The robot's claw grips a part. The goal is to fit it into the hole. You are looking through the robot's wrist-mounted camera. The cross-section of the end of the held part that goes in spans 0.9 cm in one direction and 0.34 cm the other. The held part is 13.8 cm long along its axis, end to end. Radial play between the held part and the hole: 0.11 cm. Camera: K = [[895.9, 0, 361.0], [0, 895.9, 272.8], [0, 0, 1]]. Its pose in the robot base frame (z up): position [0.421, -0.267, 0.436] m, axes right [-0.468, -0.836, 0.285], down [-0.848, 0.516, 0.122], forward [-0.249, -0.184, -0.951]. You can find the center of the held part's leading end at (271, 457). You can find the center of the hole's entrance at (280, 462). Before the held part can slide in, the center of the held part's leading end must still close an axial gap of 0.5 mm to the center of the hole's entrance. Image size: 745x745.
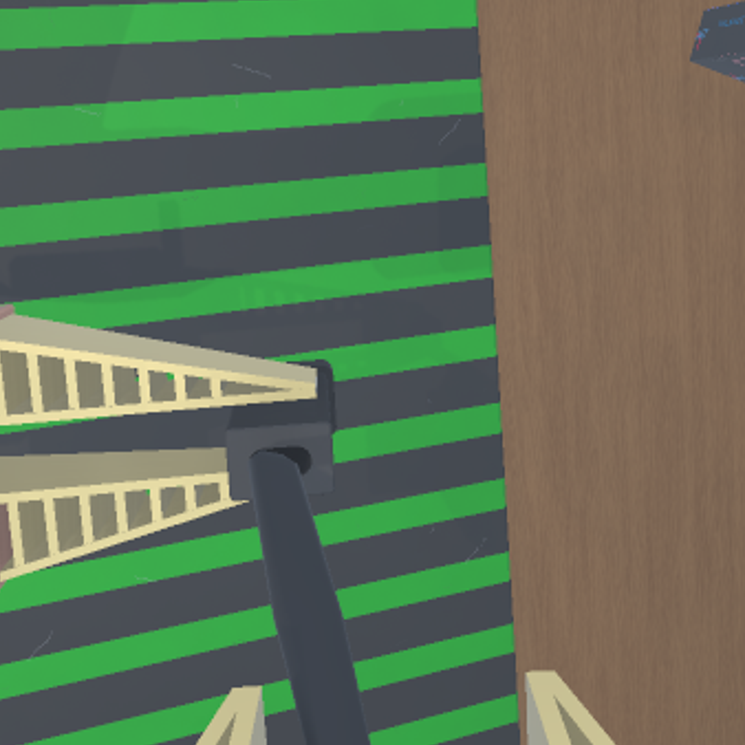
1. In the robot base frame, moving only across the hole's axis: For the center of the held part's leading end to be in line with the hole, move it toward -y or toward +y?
-y

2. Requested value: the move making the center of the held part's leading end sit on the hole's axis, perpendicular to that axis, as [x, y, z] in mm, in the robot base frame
[-1.7, -0.8, 0.4]

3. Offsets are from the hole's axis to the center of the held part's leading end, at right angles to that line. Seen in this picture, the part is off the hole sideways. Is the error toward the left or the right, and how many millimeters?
Toward the left, 1.7 mm

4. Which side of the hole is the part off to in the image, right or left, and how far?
Left, 1.7 mm

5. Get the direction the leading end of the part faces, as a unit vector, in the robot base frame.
[0.03, -0.12, -0.99]

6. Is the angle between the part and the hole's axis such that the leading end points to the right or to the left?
Left

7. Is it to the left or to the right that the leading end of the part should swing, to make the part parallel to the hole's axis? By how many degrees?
8° right

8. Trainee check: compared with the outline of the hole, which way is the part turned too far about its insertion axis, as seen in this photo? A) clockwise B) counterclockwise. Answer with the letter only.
A

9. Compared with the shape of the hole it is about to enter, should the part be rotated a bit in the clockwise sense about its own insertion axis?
No

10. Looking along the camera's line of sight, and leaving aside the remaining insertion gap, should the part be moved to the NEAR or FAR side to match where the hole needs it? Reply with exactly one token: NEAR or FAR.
FAR

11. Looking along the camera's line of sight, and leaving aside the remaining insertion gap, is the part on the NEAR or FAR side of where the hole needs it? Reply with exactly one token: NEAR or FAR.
NEAR

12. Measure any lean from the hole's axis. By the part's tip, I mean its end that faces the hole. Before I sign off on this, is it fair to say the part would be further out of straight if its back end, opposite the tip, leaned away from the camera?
Yes

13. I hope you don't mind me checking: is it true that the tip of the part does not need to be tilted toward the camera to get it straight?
Yes
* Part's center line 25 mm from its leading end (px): (287, 525)
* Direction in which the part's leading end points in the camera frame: [-0.19, -0.21, 0.96]
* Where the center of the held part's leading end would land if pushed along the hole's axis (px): (271, 456)
